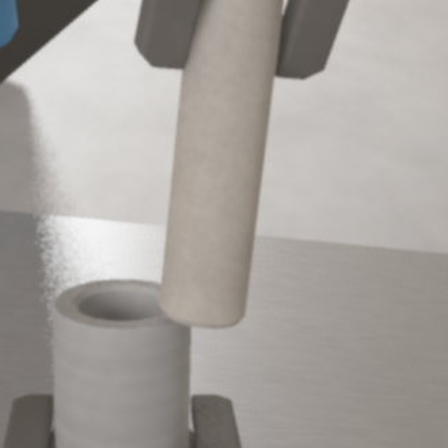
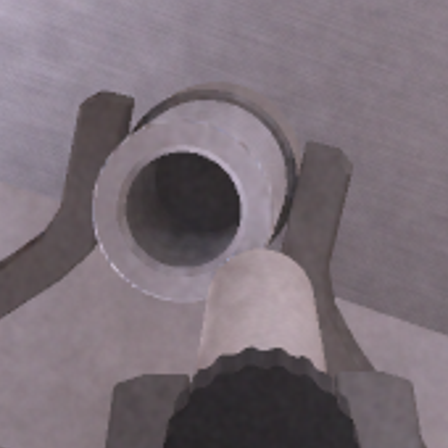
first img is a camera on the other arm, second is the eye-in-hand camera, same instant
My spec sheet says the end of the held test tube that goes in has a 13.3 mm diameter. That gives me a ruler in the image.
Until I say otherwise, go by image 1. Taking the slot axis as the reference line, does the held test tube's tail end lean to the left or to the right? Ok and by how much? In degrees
5° right
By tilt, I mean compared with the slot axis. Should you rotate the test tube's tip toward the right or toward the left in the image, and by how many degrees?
Toward the right, 5°
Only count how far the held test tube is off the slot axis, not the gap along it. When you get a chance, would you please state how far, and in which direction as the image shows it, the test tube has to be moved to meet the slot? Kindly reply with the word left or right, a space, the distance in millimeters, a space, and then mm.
left 12.7 mm
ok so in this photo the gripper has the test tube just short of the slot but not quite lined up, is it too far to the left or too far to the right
too far to the right
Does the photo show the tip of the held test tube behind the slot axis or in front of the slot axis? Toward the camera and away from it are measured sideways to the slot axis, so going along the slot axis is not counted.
In front
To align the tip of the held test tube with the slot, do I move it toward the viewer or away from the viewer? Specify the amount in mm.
7.5 mm away
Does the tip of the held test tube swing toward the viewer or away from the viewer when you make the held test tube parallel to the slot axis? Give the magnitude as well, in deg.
1° away
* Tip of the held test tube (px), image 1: (201, 313)
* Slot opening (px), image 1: (122, 301)
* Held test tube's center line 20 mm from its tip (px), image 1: (215, 187)
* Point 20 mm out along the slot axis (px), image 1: (122, 183)
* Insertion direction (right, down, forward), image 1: [0.00, 0.98, 0.21]
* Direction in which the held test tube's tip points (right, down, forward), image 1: [-0.08, 0.98, 0.19]
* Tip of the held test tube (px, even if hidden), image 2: (260, 300)
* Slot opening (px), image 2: (182, 211)
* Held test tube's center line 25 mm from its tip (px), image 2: (261, 358)
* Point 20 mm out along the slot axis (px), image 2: (156, 243)
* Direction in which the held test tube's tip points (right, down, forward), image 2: [0.00, -0.02, 1.00]
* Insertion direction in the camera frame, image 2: [0.08, -0.02, 1.00]
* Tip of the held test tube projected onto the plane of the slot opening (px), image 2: (261, 298)
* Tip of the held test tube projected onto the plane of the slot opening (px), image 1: (201, 320)
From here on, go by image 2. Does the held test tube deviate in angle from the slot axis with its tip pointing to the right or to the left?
Left
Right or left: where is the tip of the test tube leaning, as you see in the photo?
left
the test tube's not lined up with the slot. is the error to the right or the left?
to the right
